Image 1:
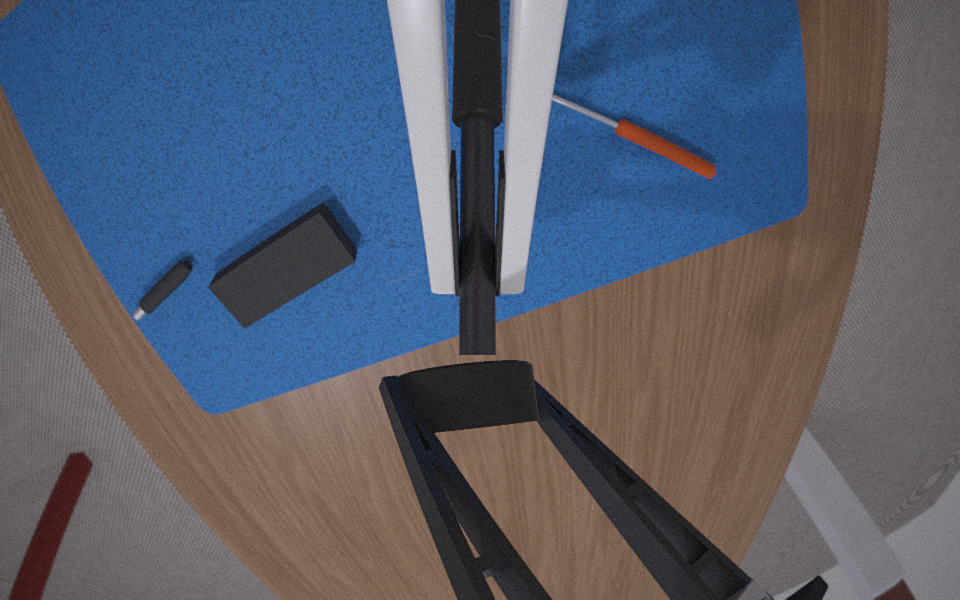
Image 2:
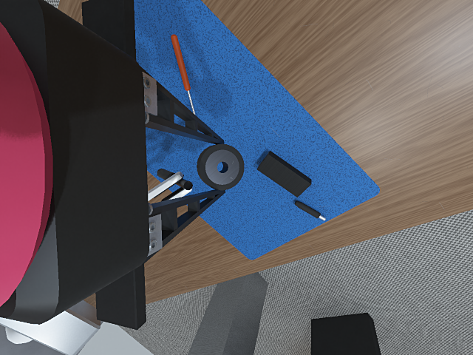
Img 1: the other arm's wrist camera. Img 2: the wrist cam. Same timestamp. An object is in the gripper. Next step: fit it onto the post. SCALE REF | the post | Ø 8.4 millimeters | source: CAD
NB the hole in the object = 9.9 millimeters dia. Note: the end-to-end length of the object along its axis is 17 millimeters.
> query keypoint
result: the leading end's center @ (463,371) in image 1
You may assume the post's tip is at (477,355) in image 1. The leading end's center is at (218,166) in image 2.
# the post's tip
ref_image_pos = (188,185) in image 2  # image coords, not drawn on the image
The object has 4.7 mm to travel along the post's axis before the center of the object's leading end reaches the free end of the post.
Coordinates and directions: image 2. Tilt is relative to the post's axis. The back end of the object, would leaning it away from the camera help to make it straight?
Yes

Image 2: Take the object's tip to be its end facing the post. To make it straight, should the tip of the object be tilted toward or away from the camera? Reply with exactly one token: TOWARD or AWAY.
TOWARD

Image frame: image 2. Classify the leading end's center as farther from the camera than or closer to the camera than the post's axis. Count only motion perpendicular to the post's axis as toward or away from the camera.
Farther

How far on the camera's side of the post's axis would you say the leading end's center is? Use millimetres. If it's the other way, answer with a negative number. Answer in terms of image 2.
-21

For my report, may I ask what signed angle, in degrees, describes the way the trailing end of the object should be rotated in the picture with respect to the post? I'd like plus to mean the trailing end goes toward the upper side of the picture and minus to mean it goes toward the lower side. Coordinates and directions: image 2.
+3°

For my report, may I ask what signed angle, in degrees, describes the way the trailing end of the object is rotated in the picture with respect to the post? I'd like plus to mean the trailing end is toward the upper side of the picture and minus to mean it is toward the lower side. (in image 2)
-3°
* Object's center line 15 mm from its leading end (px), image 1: (469,422)
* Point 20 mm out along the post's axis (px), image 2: (195,189)
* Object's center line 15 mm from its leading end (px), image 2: (222,167)
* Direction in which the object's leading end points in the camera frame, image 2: [-0.33, -0.11, 0.94]
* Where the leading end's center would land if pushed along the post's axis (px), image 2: (215,165)
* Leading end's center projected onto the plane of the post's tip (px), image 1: (463,355)
